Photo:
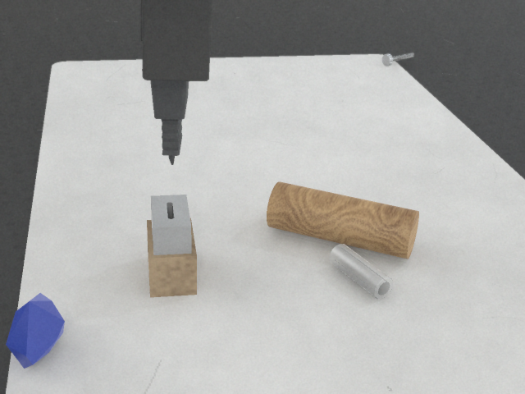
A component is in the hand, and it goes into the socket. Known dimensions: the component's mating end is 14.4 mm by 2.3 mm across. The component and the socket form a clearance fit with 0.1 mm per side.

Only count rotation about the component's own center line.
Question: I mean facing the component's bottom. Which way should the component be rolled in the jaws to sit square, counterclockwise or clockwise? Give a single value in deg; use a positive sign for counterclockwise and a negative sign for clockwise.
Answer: -7
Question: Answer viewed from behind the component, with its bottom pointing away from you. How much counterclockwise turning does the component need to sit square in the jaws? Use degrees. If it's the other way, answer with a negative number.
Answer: 7
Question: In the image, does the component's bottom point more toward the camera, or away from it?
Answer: Away
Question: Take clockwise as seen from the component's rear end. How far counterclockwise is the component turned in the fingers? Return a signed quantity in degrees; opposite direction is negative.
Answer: -7
